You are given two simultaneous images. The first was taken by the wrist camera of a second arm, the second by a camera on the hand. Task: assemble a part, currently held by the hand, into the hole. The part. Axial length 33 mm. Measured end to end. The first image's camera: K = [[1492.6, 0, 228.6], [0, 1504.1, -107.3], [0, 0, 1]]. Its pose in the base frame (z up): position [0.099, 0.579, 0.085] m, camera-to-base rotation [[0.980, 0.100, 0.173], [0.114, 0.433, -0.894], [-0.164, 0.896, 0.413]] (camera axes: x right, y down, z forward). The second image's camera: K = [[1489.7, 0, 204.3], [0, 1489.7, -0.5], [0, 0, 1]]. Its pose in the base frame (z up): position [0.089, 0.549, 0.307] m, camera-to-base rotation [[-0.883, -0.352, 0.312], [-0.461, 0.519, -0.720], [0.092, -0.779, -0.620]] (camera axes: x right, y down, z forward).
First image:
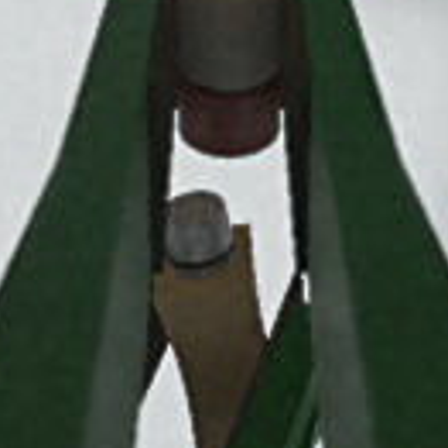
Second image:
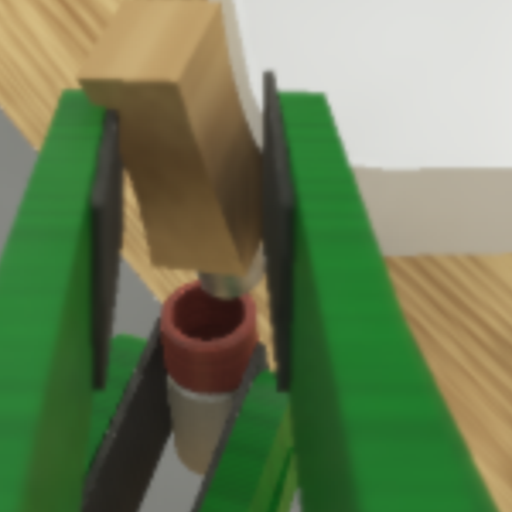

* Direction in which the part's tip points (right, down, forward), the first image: [-0.18, -0.92, -0.34]
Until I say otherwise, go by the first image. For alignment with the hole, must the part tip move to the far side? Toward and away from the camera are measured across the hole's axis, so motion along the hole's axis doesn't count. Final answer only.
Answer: Yes
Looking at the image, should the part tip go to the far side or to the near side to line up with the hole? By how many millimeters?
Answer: 1 mm to the far side
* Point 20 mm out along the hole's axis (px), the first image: (229, 280)
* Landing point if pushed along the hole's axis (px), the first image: (190, 139)
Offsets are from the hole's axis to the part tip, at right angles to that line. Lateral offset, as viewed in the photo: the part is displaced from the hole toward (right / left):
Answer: Left
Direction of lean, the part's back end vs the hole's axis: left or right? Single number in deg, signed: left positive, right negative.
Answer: -11
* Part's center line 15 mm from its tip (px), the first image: (217, 321)
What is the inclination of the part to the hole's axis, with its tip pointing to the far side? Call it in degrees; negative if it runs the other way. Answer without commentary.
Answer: 4
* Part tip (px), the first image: (191, 208)
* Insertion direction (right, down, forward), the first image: [0.00, -0.91, -0.42]
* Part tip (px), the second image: (233, 272)
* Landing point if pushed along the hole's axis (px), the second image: (237, 329)
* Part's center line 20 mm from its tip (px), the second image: (184, 137)
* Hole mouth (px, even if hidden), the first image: (229, 131)
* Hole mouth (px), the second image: (208, 311)
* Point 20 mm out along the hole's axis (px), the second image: (196, 181)
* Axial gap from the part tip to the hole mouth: 9 mm
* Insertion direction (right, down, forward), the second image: [0.06, 0.81, 0.58]
